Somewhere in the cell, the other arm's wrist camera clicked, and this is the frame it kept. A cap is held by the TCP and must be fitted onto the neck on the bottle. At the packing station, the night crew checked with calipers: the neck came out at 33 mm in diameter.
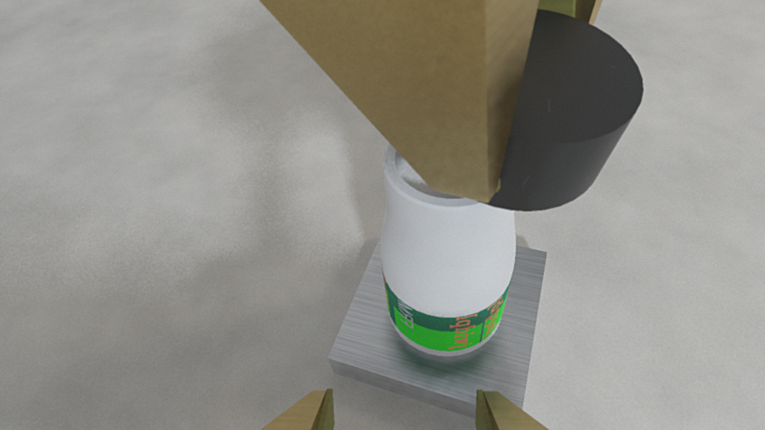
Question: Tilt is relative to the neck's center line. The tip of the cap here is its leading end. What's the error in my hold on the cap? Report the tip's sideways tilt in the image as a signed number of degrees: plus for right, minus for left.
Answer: -6°
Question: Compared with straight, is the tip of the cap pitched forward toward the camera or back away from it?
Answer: The tip is pitched back away from the camera.
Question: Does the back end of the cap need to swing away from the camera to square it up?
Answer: Yes
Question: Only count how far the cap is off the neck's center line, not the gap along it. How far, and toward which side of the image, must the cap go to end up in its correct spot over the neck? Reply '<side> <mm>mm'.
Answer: left 12.6mm
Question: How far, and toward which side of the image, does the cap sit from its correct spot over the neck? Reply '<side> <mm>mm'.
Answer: right 12.6mm
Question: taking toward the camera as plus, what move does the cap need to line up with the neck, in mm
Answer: -5.2 mm
